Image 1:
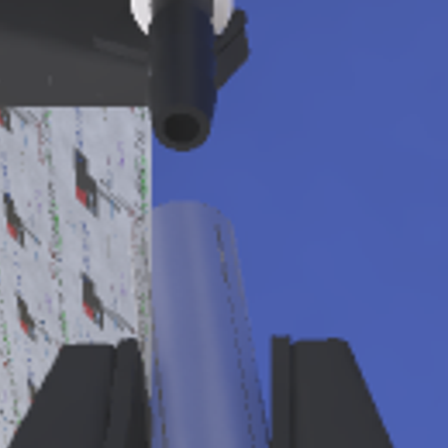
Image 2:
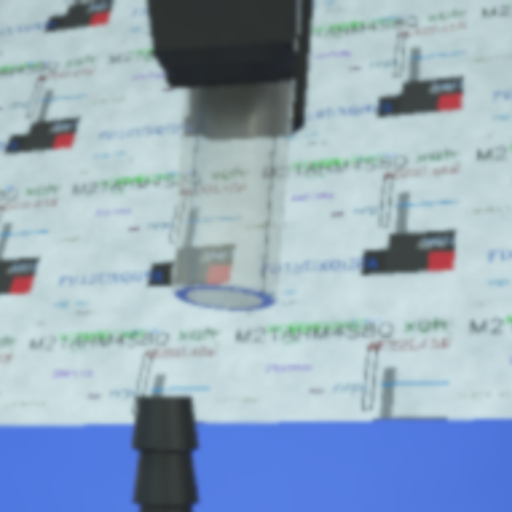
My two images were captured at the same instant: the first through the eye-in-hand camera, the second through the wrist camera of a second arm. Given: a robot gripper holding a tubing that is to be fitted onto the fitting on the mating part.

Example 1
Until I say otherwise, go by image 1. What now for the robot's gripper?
Swing the tubing's rear end 5 degrees left and 3 degrees closer to the camera, pivoting on its leading end. Move the tubing 7.9 mm closer to the camera. Then slide it straight on.
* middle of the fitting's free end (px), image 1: (181, 128)
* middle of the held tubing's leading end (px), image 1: (182, 238)
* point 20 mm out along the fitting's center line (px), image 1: (181, 236)
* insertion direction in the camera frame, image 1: [-0.07, -0.79, 0.61]
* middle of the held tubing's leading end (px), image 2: (224, 299)
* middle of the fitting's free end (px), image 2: (164, 395)
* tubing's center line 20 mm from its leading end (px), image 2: (236, 124)
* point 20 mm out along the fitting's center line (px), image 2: (163, 228)
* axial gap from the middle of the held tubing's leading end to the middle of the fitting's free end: 11.7 mm
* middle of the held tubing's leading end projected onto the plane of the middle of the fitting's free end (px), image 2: (223, 396)
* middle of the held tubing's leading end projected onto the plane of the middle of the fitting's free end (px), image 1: (182, 177)
